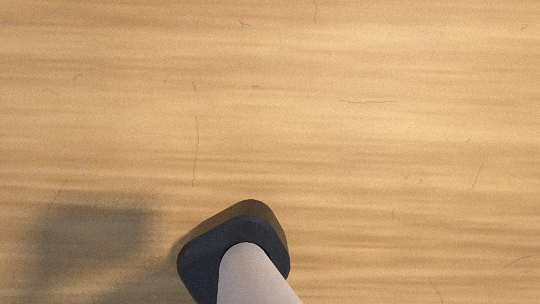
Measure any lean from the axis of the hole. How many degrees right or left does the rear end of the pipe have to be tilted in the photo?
7° left.

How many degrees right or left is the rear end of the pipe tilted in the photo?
7° right.

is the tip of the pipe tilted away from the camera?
yes

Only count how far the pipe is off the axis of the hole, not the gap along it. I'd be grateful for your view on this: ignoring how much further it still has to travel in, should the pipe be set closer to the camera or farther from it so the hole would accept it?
farther

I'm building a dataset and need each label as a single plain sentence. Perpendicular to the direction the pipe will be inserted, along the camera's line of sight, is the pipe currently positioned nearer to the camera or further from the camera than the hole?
It is positioned nearer to the camera.

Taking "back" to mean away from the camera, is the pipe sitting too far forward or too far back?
too far forward
